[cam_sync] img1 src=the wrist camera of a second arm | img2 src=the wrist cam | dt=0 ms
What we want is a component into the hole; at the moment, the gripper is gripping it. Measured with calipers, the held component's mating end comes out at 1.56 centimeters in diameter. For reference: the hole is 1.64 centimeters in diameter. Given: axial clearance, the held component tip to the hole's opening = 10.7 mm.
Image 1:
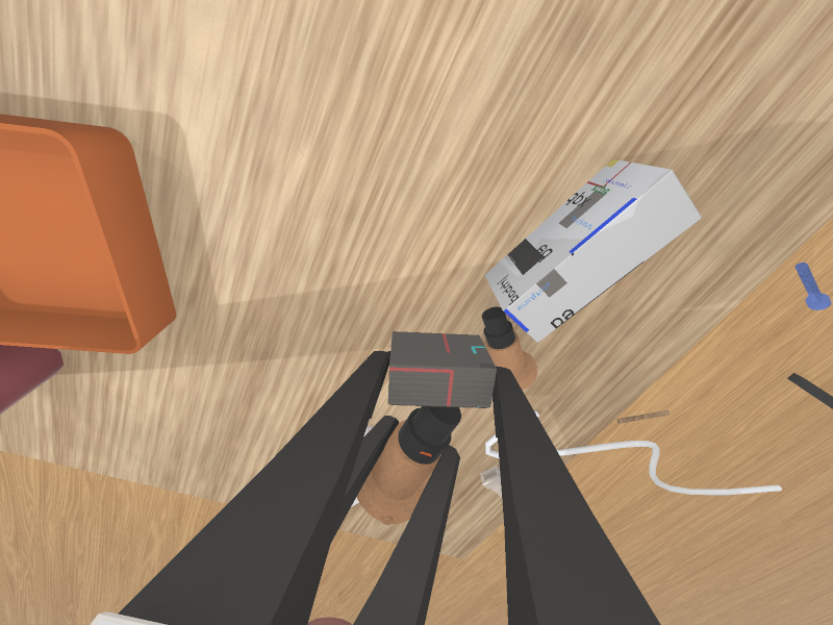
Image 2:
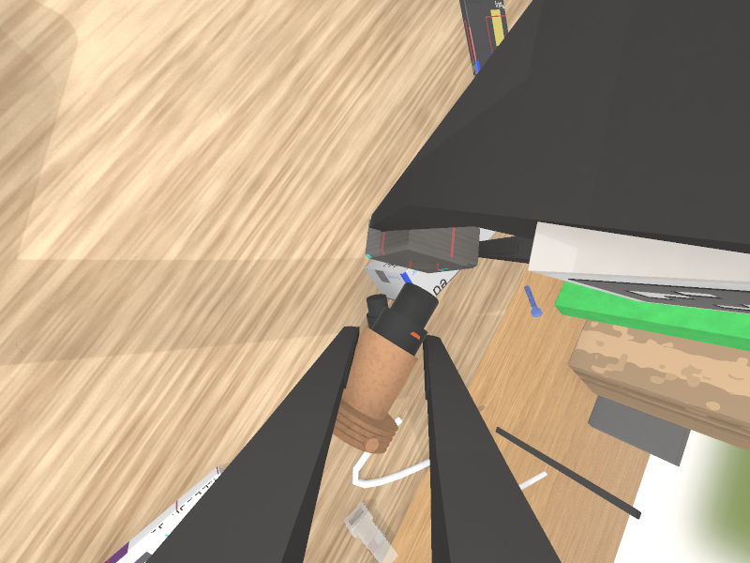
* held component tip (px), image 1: x=444, y=408
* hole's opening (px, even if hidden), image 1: x=443, y=385
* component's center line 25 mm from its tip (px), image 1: x=417, y=444
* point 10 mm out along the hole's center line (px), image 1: x=441, y=407
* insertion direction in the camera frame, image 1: [0.06, -0.94, -0.33]
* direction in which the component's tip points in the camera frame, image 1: [0.42, -0.76, -0.49]
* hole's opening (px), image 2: x=422, y=265
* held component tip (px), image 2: x=422, y=292
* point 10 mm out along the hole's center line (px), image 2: x=420, y=289
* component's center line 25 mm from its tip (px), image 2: x=390, y=346
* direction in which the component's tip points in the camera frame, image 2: [0.52, -0.84, 0.13]
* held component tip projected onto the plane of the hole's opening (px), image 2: x=424, y=266
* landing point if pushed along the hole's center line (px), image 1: x=447, y=384

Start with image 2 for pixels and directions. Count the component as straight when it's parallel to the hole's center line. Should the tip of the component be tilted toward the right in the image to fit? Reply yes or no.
no

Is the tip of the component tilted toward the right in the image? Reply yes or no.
yes

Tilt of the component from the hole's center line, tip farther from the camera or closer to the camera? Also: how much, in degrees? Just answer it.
4.4° farther

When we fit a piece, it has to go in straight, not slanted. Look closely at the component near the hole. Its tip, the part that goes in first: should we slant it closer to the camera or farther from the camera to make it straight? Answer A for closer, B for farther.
A

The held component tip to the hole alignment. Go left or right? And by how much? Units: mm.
0.7 mm left
